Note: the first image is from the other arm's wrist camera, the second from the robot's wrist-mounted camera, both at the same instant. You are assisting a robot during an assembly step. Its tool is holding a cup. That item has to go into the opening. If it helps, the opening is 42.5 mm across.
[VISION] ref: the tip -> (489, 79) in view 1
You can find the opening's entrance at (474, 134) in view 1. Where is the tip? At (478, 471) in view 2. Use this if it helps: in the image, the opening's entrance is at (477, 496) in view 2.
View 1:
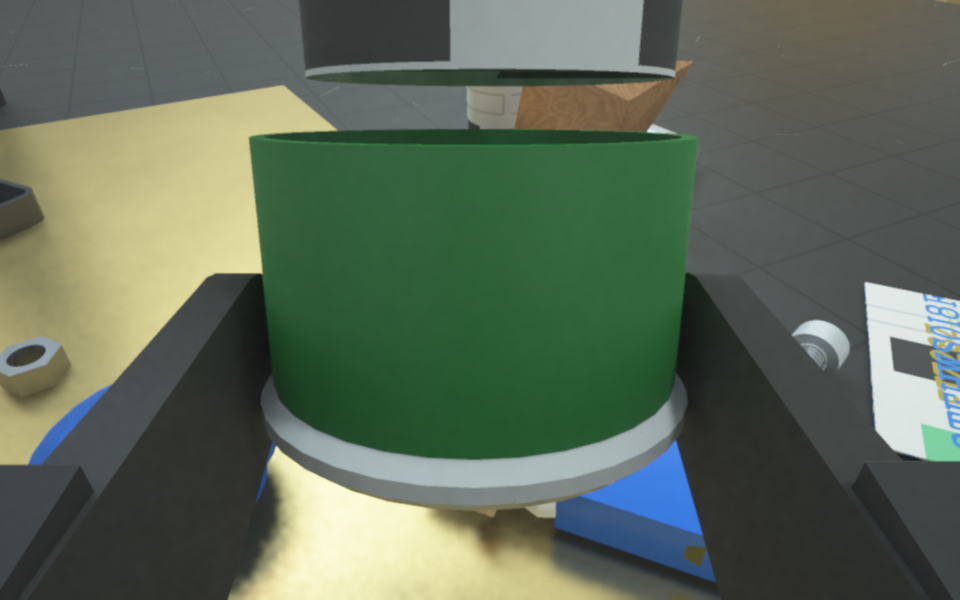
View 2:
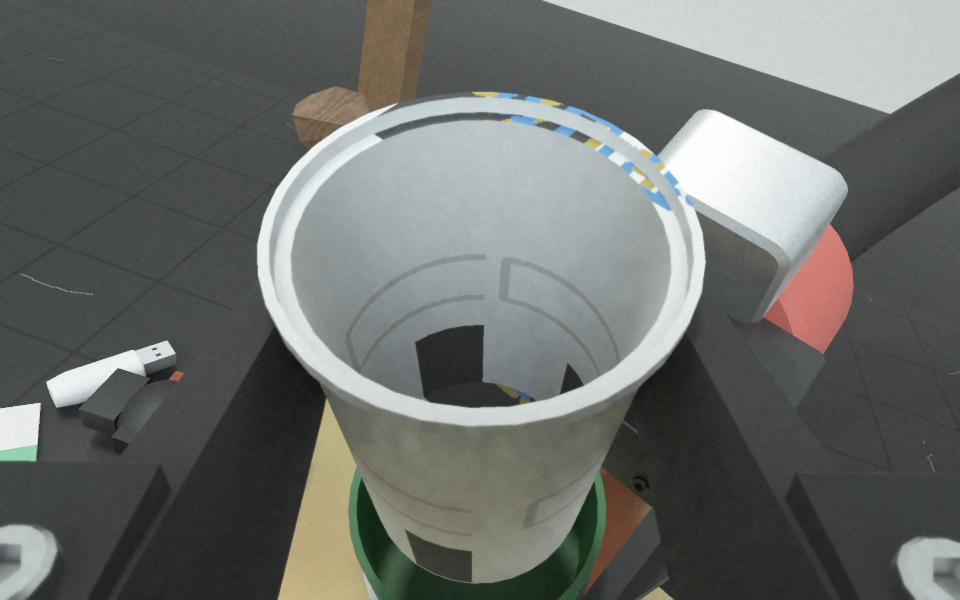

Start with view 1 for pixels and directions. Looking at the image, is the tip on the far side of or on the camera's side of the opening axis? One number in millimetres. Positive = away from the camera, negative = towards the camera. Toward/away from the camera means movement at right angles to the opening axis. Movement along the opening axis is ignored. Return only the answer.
-2
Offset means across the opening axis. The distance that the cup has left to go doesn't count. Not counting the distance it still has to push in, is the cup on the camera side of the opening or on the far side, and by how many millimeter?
On the camera side, 2 mm.
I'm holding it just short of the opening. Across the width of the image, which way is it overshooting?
To the right.
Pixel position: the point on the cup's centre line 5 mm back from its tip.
(489, 26)
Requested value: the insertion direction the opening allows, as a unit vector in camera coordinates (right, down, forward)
[0.00, 0.96, 0.29]
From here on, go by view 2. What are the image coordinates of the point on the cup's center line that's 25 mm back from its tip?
(479, 404)
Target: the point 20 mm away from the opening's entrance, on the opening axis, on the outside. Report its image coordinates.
(477, 450)
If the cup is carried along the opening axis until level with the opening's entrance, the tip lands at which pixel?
(477, 483)
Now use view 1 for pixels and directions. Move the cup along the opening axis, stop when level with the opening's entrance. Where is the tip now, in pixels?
(489, 135)
